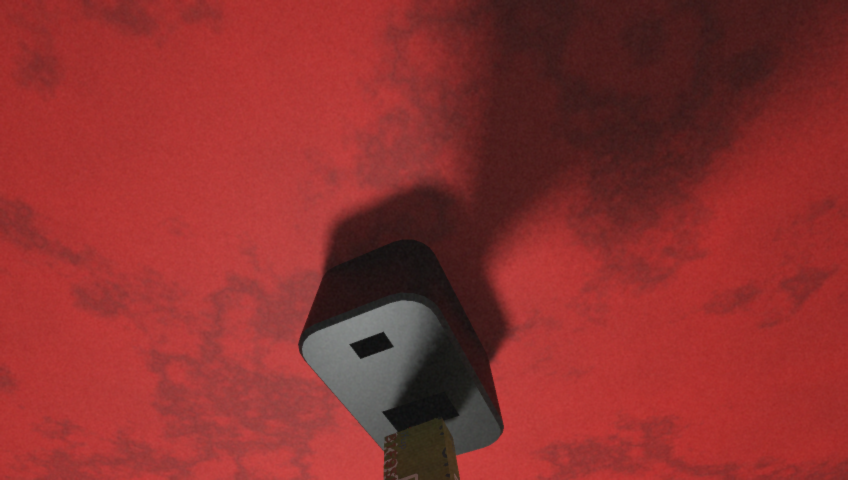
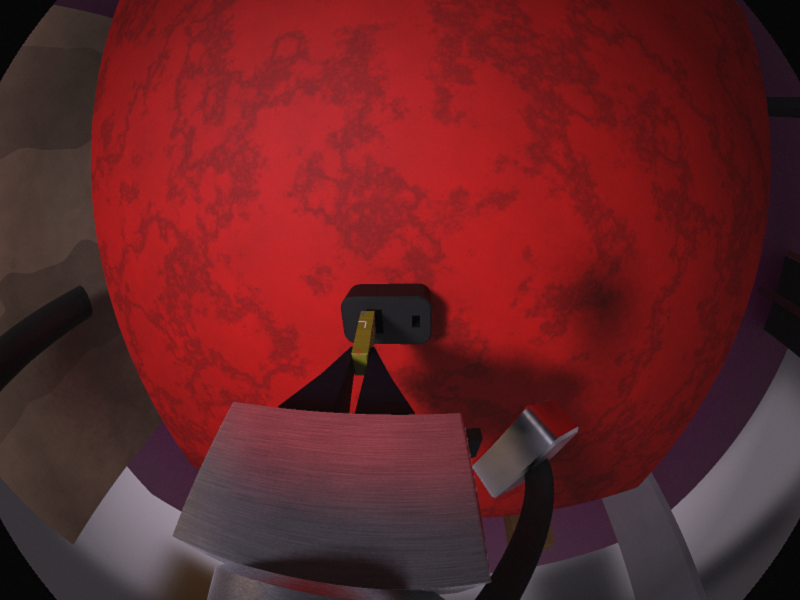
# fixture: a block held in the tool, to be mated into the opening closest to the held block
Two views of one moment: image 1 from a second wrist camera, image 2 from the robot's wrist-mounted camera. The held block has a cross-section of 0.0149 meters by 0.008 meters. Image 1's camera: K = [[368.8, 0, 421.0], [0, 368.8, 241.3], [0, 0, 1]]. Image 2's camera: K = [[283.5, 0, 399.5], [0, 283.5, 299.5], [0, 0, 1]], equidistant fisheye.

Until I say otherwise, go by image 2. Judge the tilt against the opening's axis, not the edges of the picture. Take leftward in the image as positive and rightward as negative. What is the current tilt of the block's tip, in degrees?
6°

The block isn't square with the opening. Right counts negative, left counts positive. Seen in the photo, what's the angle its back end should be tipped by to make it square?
6°

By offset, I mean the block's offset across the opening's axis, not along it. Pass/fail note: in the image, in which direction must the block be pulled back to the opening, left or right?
Right

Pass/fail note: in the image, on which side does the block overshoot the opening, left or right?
Left

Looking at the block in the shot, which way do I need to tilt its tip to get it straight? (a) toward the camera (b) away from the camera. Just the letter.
b

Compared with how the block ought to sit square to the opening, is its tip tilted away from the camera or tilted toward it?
Toward it

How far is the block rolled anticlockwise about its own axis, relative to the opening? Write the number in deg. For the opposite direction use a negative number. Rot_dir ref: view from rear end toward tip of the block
-2

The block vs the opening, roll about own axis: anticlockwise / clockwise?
clockwise

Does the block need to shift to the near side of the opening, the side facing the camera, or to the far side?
far
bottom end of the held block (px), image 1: (418, 434)
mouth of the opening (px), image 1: (420, 413)
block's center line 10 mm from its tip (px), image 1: (421, 473)
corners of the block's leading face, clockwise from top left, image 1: (388, 435), (439, 417), (448, 433), (399, 451)
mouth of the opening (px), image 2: (374, 321)
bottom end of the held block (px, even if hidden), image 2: (368, 320)
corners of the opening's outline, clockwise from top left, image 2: (365, 309), (381, 309), (383, 333), (368, 333)
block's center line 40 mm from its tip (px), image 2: (361, 363)
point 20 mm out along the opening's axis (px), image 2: (369, 338)
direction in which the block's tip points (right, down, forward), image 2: [0.00, -0.47, 0.88]
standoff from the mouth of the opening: 0.0029 m
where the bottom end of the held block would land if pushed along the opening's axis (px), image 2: (369, 318)
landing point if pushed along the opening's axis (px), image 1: (418, 423)

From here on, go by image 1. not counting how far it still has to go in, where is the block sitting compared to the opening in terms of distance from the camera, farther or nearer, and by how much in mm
farther, 4.0 mm

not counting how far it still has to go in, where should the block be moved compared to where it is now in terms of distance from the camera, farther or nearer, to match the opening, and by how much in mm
nearer, 4.0 mm

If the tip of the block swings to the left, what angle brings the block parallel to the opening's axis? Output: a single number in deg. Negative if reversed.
-3

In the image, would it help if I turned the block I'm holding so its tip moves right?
Yes
